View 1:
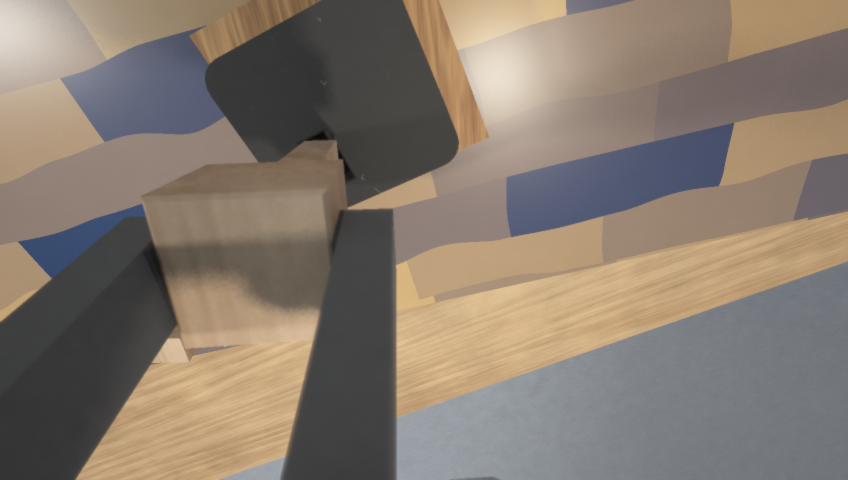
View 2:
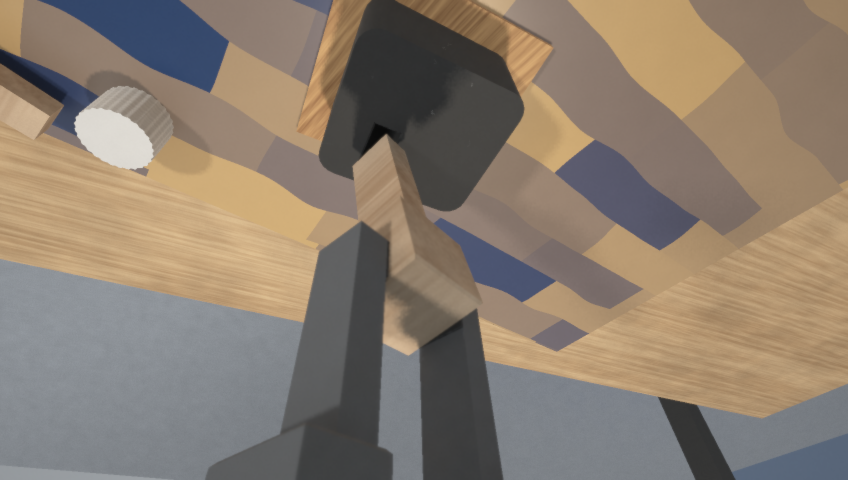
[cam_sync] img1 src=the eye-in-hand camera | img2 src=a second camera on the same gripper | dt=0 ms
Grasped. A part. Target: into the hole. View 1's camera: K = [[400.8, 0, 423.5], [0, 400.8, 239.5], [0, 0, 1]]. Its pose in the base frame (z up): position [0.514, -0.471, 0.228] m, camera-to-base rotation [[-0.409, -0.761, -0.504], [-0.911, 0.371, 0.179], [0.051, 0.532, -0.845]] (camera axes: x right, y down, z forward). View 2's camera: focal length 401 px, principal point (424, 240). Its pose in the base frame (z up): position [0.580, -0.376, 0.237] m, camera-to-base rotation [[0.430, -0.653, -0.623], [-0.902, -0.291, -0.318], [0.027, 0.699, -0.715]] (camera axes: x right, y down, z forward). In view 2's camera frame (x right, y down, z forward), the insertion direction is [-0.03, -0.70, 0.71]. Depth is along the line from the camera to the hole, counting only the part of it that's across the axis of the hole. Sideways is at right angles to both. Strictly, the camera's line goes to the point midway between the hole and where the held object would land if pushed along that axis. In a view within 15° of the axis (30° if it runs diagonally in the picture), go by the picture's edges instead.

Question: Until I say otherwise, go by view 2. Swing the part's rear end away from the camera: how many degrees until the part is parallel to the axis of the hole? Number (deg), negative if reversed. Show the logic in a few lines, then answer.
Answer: Tip at (378, 158)
50 mm back along its center line: (390, 212)
If it were straight, that would be at (372, 221)
The difference has a component of 9.5 px towards the camera
At about 1.73 px/mm, that's 9.5 / 1.73 = 5.5 mm
Its rear end leans asin(5.5 / 50) = 6° that way, so its tip points away from the camera
Answer: 6

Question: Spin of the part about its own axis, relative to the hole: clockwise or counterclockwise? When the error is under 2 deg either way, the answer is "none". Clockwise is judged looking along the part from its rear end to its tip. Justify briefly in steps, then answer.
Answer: Across its tip, its midline runs from (362, 174) to (395, 142)
Matched to the hole, that would run from (370, 178) to (387, 137)
So it's rolled about 24° clockwise
Answer: clockwise

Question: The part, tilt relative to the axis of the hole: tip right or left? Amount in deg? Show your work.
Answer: Tip at (378, 158)
50 mm back along its center line: (390, 212)
If it were straight, that would be at (372, 221)
The difference has a component of 16.6 px right
At about 2.31 px/mm, that's 16.6 / 2.31 = 7.2 mm
Its rear end leans asin(7.2 / 50) = 8° that way, so its tip points left
Answer: 8 deg left
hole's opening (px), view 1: (327, 160)
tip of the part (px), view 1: (323, 168)
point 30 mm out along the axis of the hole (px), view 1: (316, 187)
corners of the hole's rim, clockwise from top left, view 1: (299, 143), (326, 130), (354, 177), (328, 189)
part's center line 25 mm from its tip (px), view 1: (314, 181)
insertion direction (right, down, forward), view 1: [-0.05, -0.53, 0.85]
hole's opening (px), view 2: (379, 148)
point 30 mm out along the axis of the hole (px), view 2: (376, 181)
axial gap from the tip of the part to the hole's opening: 10.0 mm
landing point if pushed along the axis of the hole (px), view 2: (379, 148)
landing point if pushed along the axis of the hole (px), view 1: (327, 160)
